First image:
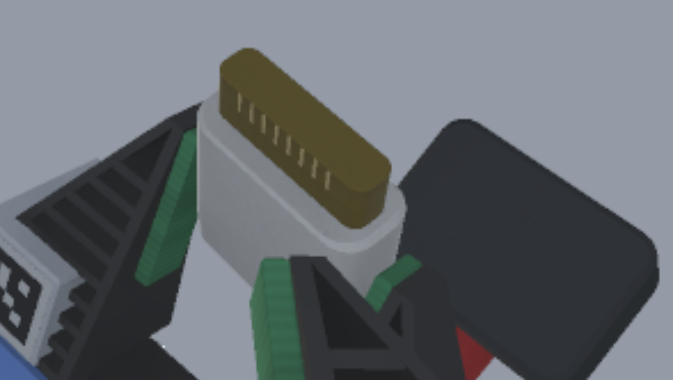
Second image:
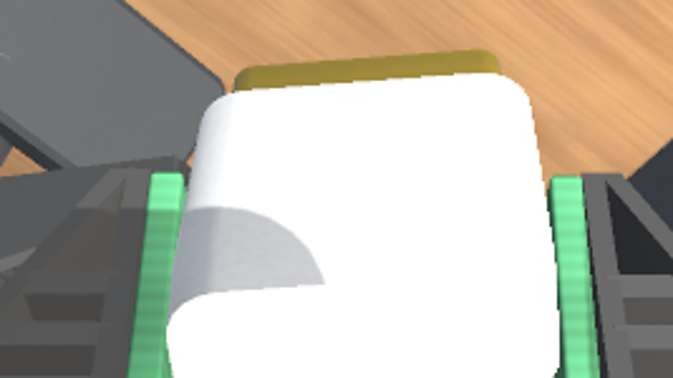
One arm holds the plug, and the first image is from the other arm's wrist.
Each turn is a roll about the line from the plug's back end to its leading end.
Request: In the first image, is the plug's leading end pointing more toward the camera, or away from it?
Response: toward
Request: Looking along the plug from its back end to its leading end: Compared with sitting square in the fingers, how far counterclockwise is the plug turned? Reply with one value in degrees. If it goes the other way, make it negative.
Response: +6
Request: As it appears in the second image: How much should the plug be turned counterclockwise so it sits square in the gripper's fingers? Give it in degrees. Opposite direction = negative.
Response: -6
